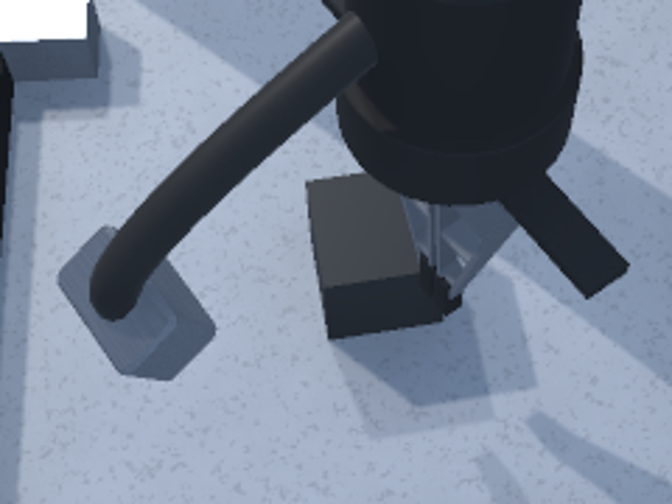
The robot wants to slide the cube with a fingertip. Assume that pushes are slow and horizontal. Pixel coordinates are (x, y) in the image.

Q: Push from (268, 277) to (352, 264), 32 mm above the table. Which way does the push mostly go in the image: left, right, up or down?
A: right

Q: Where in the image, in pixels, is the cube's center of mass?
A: (375, 253)

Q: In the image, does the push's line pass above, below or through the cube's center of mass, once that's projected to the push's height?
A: Below it

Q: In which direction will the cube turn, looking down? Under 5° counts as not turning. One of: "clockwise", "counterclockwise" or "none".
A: counterclockwise
